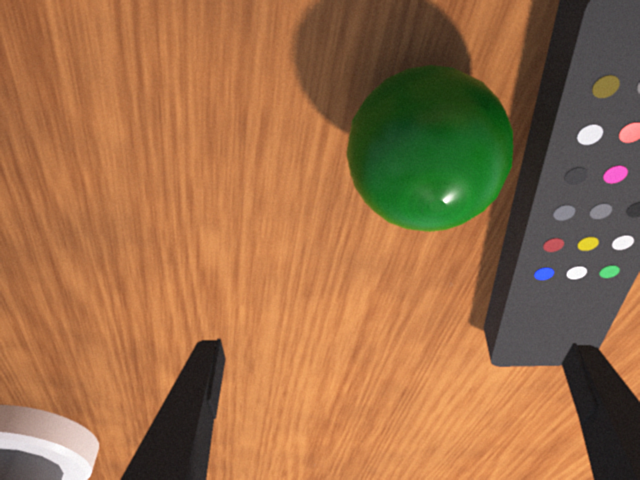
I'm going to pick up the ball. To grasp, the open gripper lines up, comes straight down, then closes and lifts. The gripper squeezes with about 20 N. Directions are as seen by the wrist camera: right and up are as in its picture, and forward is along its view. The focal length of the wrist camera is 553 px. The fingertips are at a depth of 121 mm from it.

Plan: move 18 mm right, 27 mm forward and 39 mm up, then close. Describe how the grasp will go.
It slips out of the fingers as they lift.

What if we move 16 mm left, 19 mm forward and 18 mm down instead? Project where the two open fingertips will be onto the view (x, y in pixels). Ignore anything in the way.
[171, 405] and [467, 409]

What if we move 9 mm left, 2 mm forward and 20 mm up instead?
[184, 256] and [522, 259]
